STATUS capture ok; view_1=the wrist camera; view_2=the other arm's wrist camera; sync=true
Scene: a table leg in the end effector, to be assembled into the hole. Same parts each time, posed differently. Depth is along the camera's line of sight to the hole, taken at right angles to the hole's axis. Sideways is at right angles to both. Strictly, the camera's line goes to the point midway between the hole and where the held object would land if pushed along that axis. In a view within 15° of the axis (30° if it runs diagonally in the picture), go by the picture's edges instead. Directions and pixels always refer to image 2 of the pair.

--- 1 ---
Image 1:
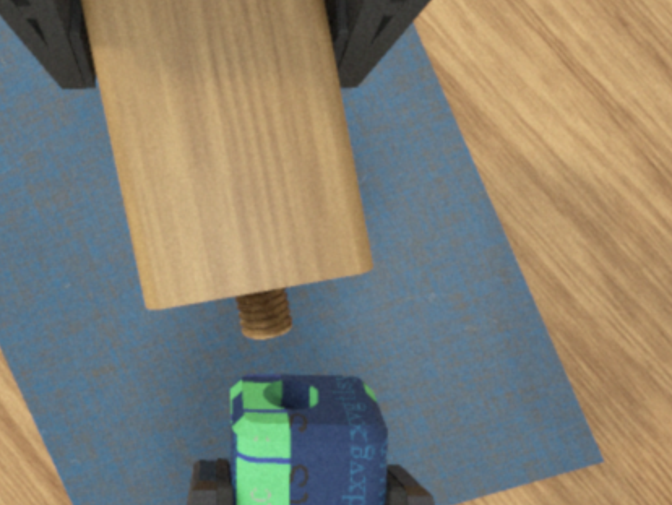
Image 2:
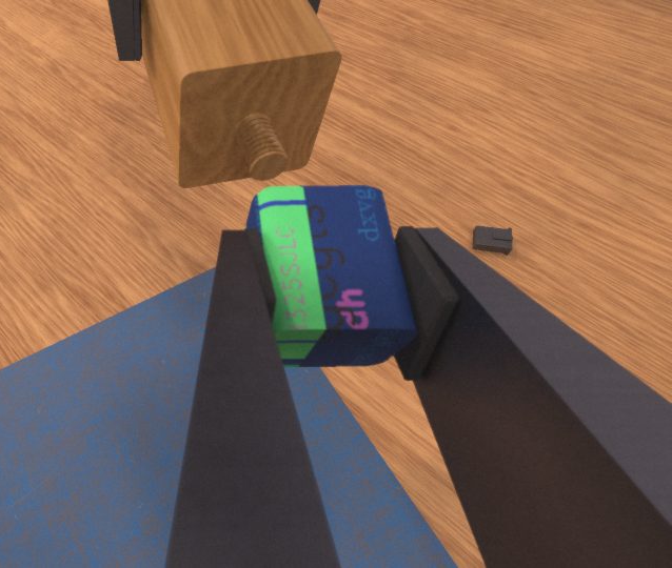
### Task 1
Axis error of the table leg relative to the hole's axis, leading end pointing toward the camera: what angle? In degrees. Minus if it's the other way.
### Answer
1
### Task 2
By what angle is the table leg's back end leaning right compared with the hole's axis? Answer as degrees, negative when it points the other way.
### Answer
-12
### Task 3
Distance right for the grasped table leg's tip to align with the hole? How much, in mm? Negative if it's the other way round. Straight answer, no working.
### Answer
3.6
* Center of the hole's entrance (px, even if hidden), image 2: [295, 213]
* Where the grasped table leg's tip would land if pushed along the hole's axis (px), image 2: [275, 213]

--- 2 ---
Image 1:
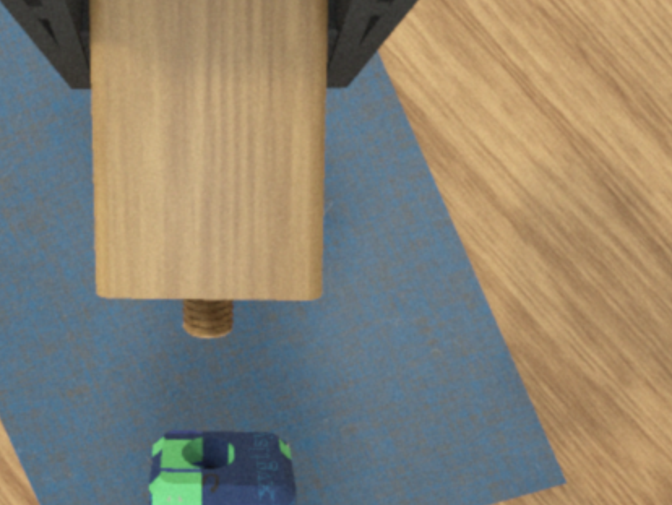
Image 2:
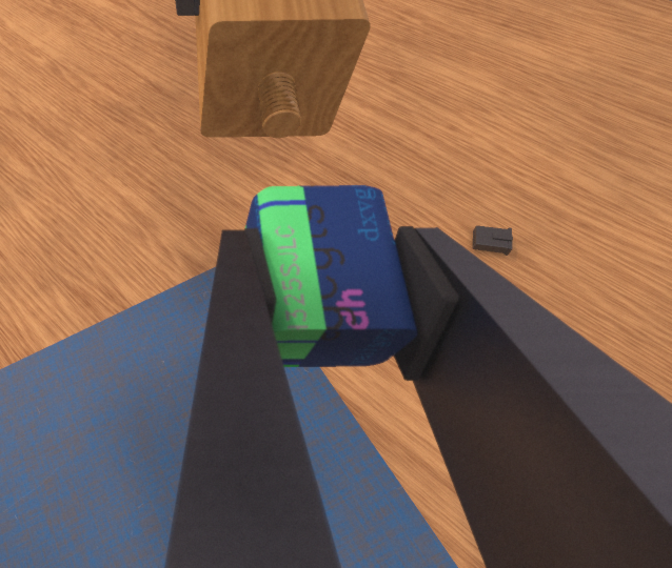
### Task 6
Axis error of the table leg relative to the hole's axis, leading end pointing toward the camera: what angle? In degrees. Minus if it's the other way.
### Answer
0
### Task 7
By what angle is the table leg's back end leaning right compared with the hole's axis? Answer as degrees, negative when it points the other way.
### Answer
0
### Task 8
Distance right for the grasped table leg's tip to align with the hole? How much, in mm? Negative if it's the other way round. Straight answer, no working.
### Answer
0.0
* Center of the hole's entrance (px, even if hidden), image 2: [295, 213]
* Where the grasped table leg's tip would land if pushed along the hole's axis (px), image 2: [295, 213]

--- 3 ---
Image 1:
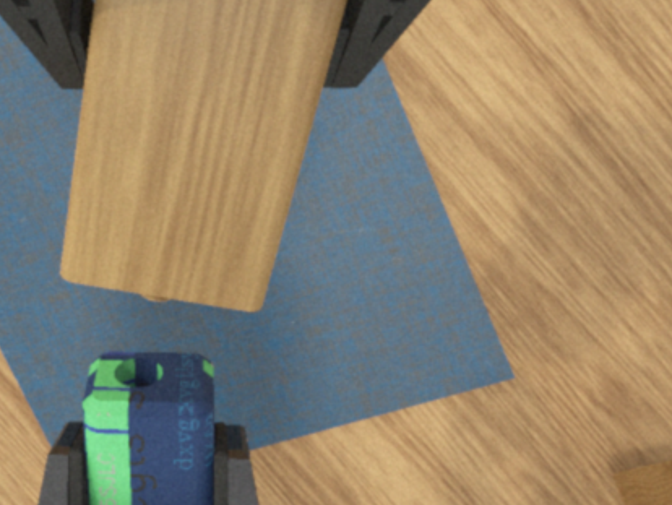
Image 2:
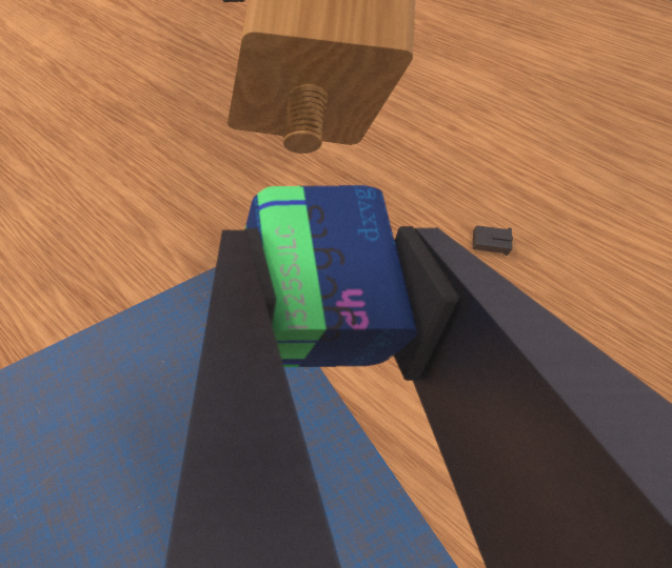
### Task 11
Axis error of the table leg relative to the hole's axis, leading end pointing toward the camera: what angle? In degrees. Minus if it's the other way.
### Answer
-7
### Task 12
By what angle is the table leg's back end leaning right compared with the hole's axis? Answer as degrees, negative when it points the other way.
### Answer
13
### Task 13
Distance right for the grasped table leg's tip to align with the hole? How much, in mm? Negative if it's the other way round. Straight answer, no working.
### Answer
-3.3
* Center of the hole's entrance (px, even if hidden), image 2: [295, 213]
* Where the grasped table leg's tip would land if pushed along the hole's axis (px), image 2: [314, 213]

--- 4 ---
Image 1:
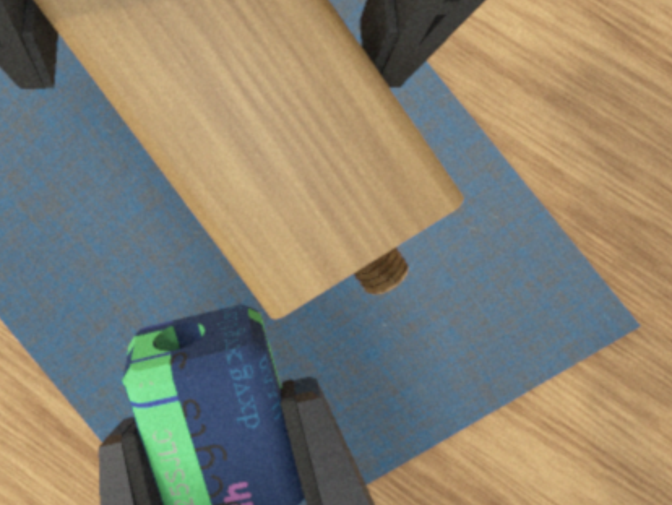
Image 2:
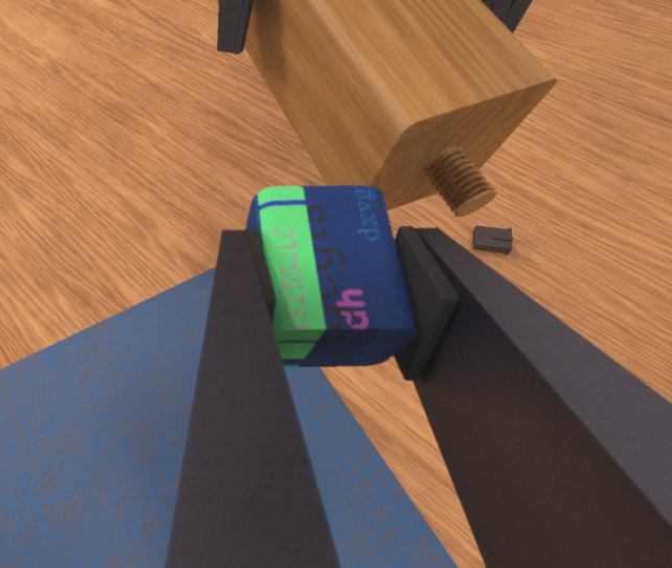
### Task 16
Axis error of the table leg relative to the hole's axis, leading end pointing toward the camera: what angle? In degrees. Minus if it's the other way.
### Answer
-11
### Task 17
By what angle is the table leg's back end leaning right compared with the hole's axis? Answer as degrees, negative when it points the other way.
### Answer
-17
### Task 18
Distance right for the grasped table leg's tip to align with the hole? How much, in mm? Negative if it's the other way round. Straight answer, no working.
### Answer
-30.0
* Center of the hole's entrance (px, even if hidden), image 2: [295, 213]
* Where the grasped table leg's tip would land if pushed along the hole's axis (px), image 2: [478, 211]

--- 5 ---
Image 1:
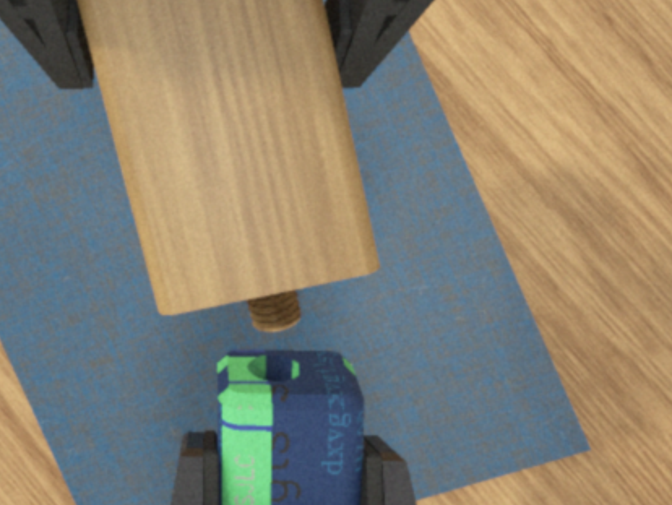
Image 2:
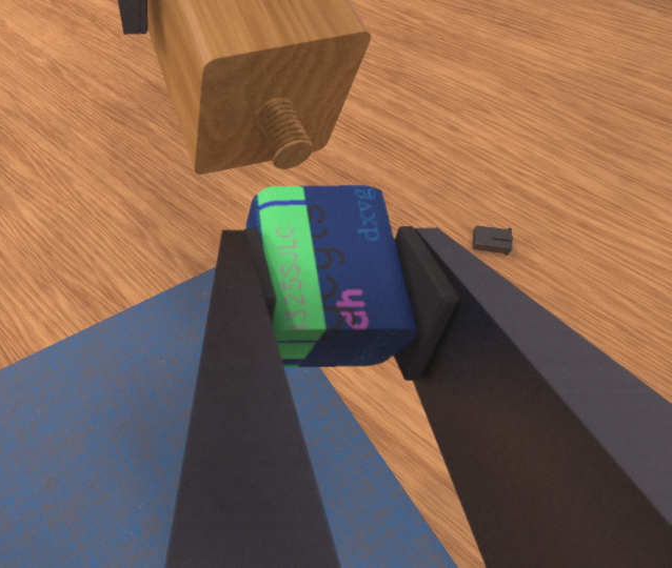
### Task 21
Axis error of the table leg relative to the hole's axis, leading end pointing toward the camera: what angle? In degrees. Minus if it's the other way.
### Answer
-5
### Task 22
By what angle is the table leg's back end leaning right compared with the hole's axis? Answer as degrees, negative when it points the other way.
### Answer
-12
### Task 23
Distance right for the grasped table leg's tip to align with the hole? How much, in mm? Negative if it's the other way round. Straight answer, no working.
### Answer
-1.2
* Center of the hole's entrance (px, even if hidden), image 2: [295, 213]
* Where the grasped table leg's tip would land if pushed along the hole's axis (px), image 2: [300, 200]
